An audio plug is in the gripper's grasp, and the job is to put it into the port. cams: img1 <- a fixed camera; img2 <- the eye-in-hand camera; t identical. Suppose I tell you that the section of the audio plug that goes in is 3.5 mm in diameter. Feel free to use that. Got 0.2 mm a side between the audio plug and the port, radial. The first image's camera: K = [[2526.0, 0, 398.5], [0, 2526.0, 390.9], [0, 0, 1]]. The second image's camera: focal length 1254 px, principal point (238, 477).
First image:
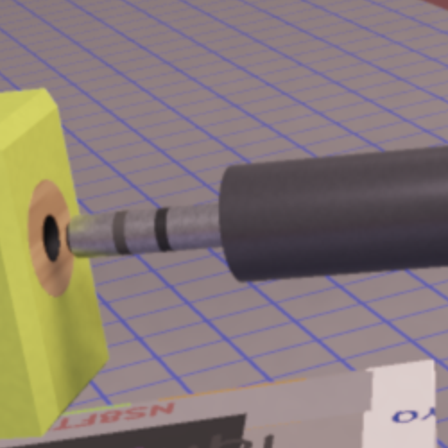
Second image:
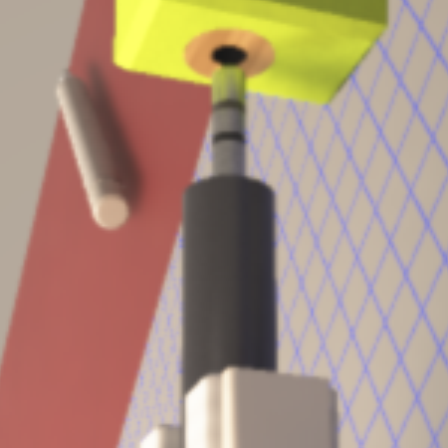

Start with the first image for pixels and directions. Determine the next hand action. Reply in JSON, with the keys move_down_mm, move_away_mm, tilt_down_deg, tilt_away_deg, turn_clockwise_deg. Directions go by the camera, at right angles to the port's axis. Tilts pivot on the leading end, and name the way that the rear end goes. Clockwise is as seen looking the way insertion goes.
{"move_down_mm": -0.1, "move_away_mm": 0.2, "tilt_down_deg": 0, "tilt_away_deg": 0, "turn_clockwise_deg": 0}
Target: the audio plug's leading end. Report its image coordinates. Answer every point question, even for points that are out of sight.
(71, 237)
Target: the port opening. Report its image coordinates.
(51, 238)
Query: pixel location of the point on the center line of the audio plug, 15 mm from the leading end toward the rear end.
(250, 222)
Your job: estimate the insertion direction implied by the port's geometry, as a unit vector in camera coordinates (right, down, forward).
[-0.96, 0.06, 0.26]
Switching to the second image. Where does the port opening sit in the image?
(229, 55)
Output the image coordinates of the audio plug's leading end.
(228, 71)
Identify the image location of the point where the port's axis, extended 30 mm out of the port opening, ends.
(229, 331)
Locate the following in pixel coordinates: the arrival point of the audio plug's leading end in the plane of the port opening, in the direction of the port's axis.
(228, 56)
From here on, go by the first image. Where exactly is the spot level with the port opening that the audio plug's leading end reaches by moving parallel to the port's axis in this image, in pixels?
(50, 239)
